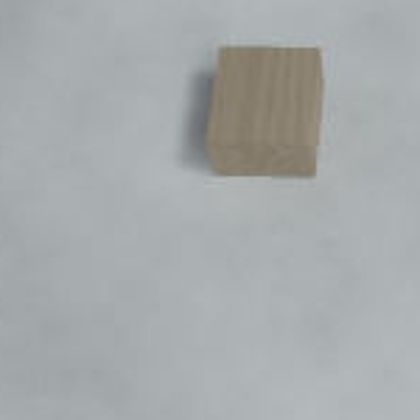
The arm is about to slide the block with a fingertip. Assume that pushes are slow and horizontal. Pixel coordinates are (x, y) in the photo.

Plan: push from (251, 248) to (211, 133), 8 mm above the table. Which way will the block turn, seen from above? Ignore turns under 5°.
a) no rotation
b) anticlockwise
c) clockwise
c
